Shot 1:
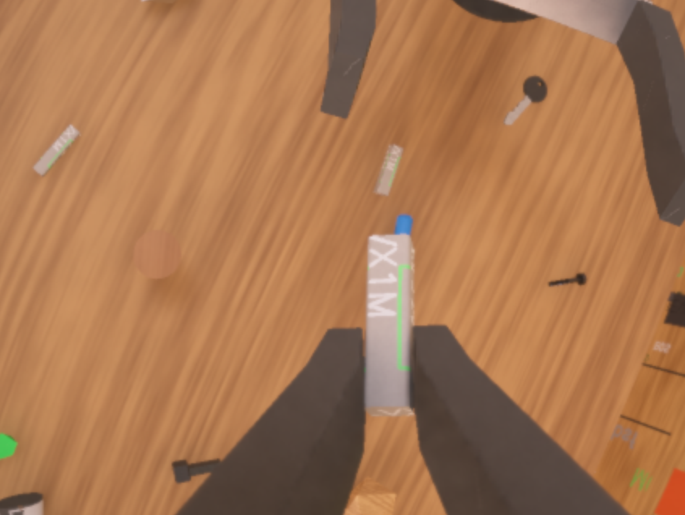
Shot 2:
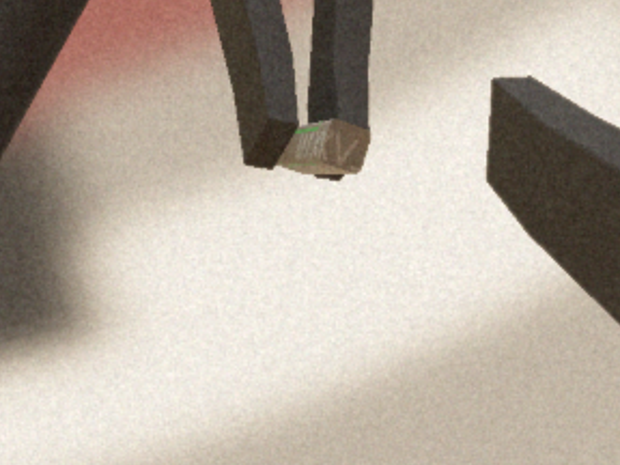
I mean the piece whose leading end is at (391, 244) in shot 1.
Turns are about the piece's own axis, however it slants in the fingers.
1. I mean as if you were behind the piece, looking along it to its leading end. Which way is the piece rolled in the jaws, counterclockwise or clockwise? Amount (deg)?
counterclockwise, 9°
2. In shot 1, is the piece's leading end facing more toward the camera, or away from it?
away
